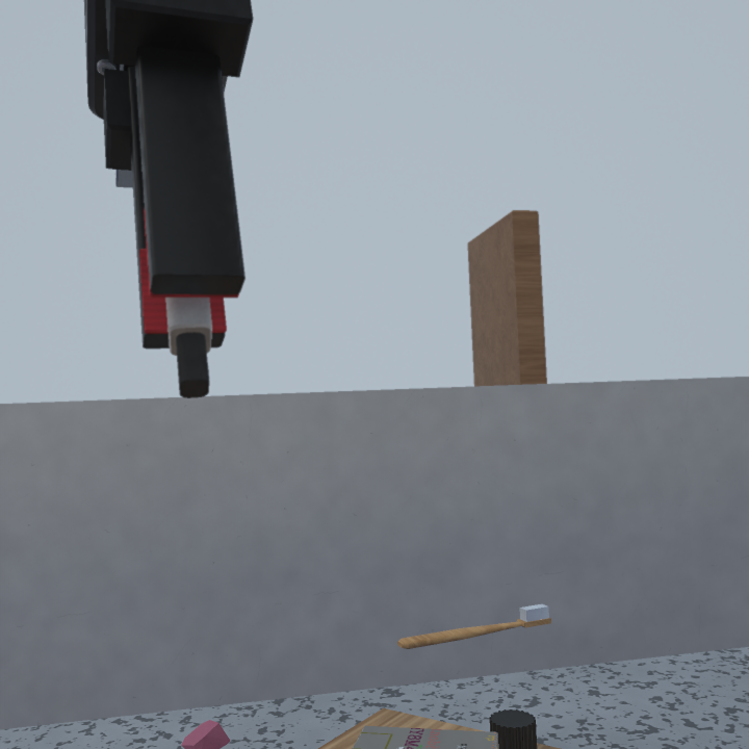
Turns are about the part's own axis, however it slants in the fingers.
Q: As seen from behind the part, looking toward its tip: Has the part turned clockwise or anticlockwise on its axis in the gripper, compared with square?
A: Clockwise
